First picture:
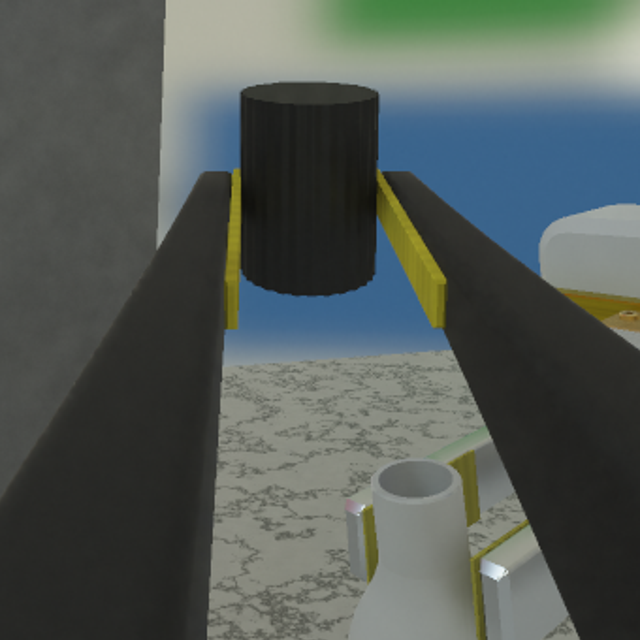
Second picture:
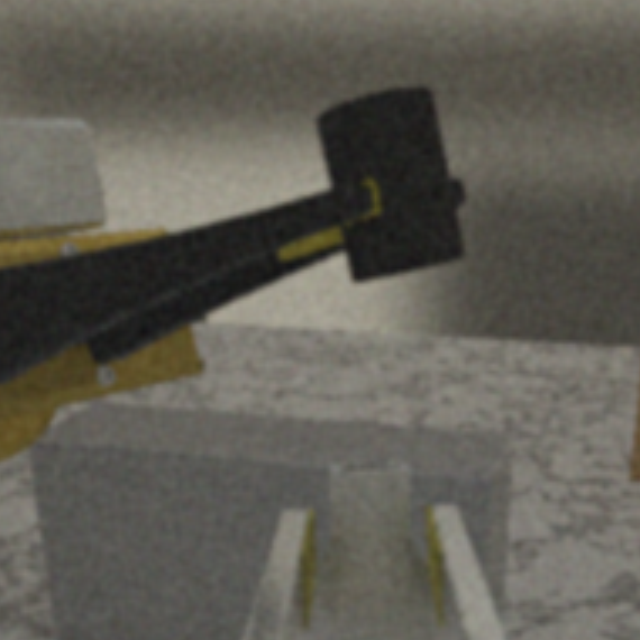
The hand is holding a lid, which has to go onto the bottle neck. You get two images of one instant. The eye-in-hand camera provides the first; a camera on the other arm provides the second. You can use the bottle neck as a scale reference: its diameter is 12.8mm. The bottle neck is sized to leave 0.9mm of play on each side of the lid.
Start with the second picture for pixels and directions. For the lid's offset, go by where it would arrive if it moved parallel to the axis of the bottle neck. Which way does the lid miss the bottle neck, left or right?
right
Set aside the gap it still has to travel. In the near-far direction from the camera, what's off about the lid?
It's too far from the camera.
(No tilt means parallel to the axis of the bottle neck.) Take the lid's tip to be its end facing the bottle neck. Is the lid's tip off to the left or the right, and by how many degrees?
The right, 11°
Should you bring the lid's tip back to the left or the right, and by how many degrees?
The left, 11°
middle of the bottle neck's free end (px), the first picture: [415, 478]
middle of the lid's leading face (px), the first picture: [307, 268]
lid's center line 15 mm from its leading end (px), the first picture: [308, 165]
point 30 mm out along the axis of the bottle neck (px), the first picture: [390, 265]
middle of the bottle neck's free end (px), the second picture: [369, 466]
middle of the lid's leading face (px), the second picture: [408, 269]
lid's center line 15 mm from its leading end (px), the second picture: [388, 175]
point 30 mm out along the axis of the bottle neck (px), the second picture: [363, 274]
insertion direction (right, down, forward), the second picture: [0.02, 0.97, 0.24]
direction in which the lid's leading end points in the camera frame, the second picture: [0.22, 0.95, 0.22]
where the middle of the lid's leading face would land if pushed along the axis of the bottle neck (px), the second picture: [412, 457]
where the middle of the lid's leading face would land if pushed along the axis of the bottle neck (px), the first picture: [332, 488]
